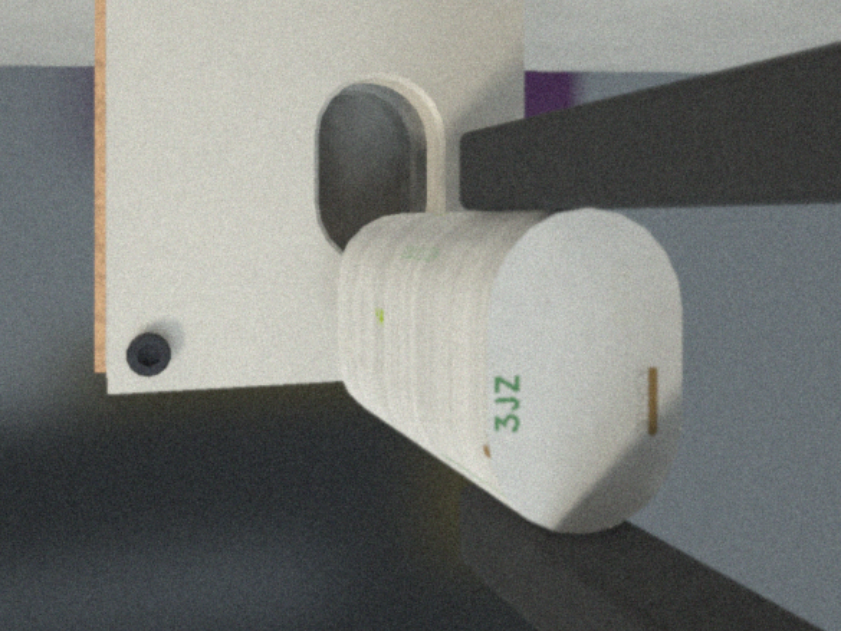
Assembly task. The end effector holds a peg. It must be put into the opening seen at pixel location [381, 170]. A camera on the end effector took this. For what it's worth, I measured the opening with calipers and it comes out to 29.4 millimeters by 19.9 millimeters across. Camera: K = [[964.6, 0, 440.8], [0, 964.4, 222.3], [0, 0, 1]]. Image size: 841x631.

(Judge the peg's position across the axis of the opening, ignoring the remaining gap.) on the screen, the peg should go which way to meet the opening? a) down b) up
b
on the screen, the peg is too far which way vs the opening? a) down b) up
a
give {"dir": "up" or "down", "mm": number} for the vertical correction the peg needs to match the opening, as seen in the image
{"dir": "up", "mm": 21}
